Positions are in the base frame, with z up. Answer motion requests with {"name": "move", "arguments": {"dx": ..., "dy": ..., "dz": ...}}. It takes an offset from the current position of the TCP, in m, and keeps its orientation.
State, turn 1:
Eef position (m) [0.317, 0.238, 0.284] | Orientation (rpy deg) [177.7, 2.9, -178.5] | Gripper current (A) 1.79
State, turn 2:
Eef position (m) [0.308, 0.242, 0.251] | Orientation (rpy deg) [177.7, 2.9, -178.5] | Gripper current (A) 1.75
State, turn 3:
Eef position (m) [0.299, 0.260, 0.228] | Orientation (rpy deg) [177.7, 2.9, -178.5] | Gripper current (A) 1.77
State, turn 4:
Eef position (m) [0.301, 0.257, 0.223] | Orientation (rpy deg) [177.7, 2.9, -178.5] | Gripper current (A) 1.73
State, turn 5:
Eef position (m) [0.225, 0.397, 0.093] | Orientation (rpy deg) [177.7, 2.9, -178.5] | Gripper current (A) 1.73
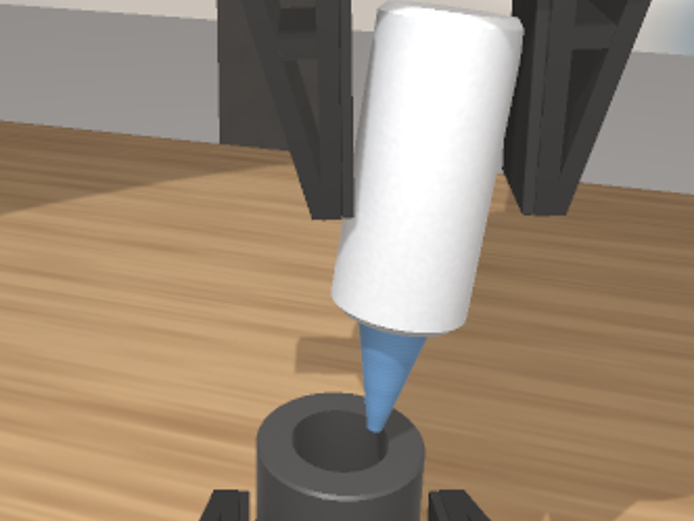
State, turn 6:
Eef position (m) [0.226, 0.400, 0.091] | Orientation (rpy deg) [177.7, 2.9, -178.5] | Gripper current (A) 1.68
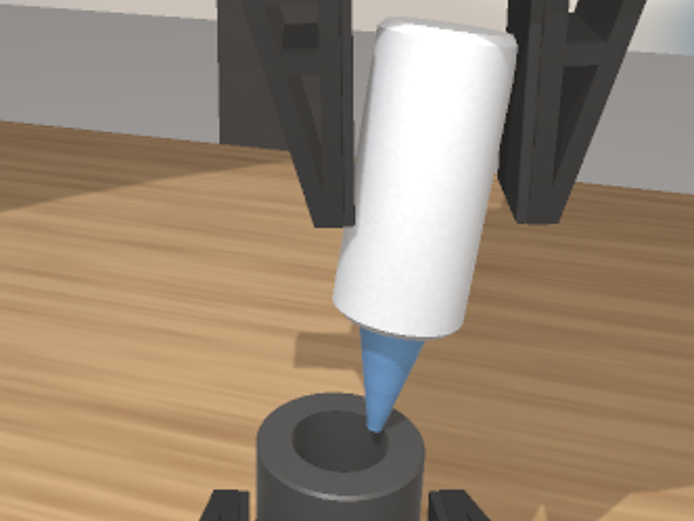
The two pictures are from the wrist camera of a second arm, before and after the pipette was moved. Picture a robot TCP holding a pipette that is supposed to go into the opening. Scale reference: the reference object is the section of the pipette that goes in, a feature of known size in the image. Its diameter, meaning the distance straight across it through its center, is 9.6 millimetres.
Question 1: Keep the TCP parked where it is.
{"name": "move", "arguments": {"dx": 0.000, "dy": 0.000, "dz": 0.000}}
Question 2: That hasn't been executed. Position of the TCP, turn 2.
[0.308, 0.242, 0.251]
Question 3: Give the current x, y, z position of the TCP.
[0.226, 0.400, 0.091]
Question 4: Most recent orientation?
[177.7, 2.9, -178.5]
